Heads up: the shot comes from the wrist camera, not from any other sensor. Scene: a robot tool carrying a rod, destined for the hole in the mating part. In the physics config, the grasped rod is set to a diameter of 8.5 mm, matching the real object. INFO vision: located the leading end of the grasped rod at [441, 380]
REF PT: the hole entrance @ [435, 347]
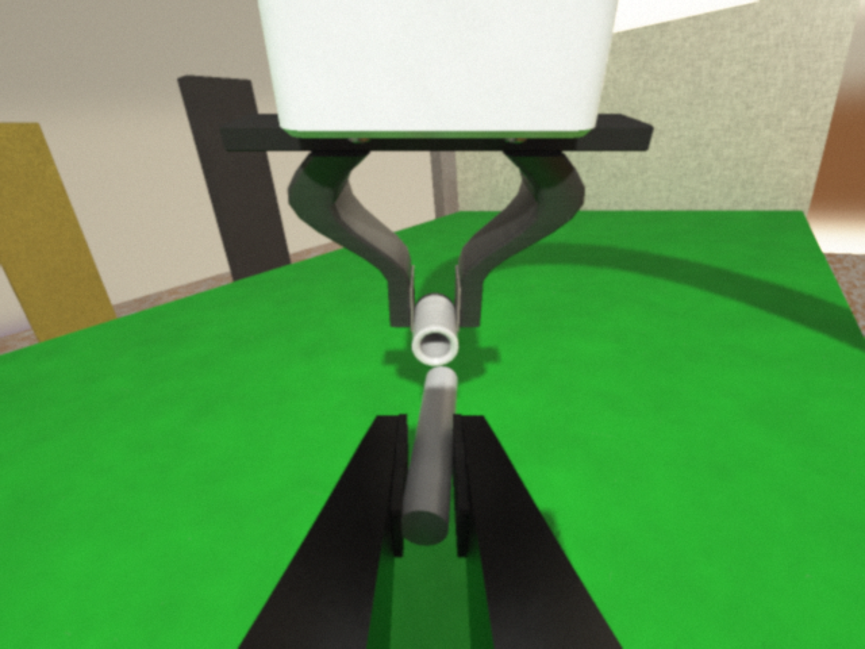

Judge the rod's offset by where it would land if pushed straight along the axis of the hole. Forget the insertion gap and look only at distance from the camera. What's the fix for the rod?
Move it away from the camera.

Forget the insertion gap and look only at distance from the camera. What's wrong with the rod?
Too close to the camera.

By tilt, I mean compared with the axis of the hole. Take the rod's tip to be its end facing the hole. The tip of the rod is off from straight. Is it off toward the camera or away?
away

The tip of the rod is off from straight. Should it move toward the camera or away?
toward
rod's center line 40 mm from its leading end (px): [427, 498]
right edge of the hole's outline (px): [451, 347]
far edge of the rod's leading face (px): [442, 393]
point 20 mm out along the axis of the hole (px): [436, 389]
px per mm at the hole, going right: 3.3
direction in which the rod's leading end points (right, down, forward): [0.09, -0.43, 0.90]
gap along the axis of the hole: 17.2 mm
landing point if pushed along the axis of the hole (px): [440, 345]
